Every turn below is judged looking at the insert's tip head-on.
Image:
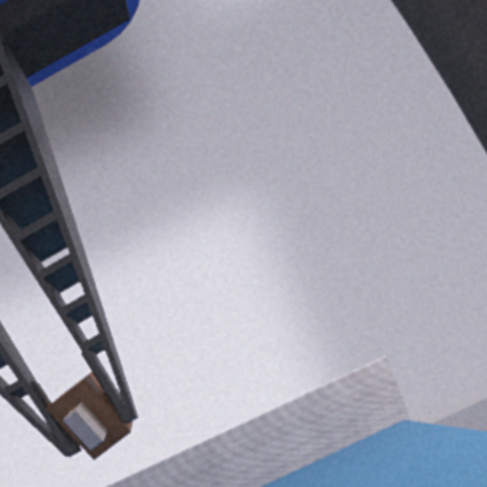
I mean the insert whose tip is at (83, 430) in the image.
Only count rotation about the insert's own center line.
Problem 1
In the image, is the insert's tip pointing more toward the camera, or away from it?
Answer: toward
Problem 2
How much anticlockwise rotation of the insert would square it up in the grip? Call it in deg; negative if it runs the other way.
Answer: -6.8
